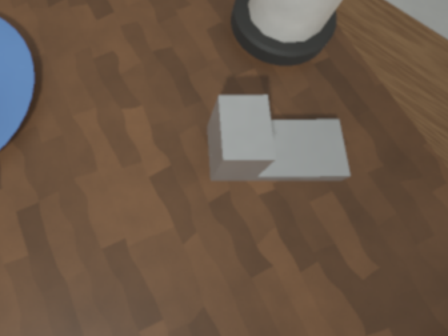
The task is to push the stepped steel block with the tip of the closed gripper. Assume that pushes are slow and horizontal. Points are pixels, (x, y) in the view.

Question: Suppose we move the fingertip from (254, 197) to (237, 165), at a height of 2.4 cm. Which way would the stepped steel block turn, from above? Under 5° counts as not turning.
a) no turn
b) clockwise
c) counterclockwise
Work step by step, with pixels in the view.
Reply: In the view, it goes mostly up.
The center of mass is at (257, 143).
The push's line passes left of the center of mass.
Pushing up, left of the center of mass, turns it clockwise.
Answer: b
